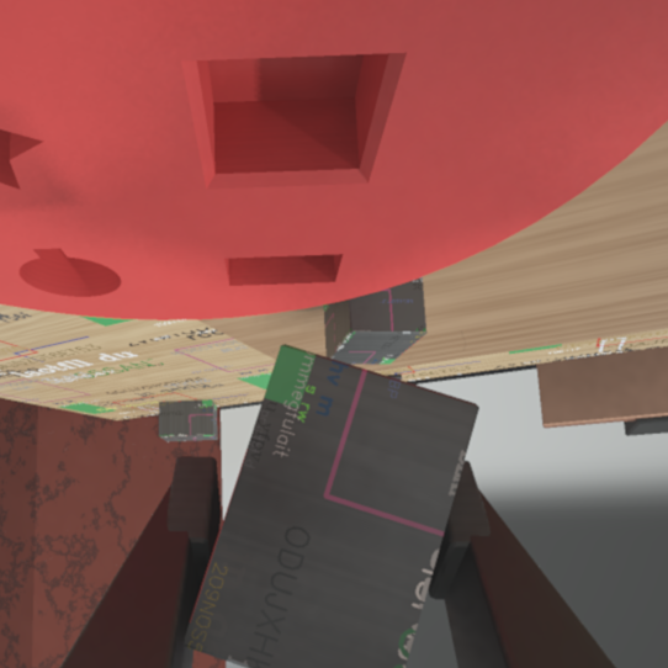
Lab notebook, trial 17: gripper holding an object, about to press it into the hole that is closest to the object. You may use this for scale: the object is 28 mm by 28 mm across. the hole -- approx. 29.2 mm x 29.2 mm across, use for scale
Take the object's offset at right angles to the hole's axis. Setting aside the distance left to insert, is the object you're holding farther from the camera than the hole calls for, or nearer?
Nearer
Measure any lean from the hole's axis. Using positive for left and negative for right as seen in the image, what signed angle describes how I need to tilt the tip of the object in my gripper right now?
20°
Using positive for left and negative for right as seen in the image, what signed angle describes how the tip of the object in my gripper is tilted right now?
-20°
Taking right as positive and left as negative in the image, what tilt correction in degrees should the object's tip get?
-20°
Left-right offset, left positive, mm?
-10.1 mm
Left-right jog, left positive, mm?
10.1 mm
